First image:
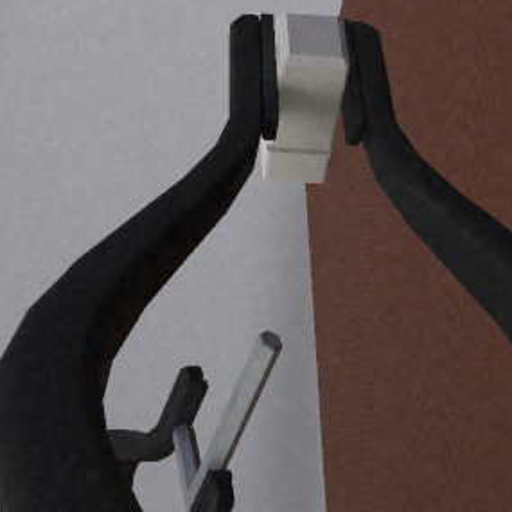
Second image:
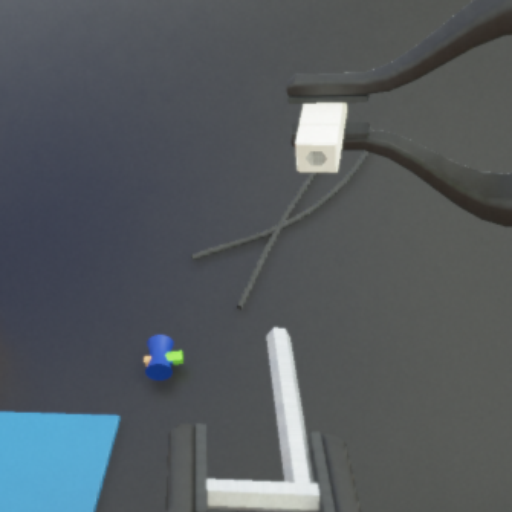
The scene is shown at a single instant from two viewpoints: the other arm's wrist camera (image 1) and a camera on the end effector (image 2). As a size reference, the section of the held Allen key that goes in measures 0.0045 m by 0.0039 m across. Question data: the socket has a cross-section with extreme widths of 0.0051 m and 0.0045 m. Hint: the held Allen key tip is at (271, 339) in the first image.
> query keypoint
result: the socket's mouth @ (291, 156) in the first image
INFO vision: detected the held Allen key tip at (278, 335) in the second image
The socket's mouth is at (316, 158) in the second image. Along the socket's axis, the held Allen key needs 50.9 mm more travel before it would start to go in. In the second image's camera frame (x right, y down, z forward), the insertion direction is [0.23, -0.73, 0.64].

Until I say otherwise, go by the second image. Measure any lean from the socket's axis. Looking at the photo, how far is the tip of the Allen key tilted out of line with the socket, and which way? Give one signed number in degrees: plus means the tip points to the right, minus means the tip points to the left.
-11°
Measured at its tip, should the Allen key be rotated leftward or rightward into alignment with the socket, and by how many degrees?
Rightward, 11°
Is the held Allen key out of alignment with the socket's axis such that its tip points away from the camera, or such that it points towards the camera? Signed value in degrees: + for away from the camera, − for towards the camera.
17
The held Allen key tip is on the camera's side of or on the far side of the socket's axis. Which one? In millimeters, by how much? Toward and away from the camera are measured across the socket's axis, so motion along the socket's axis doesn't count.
2.9 mm to the far side
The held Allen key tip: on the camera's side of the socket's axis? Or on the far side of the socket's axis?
Far side
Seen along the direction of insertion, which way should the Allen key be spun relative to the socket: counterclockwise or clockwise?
It should be spun counterclockwise.
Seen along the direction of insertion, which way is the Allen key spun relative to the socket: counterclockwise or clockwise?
It's spun clockwise.
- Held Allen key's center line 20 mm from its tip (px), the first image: (234, 420)
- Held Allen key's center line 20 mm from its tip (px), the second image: (287, 403)
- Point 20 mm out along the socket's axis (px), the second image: (305, 217)
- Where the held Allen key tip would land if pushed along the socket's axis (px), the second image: (309, 167)
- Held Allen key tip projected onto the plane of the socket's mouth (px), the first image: (308, 147)
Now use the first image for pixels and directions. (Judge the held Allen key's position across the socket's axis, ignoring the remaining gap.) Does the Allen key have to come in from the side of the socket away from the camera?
Yes
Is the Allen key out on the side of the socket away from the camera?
Yes
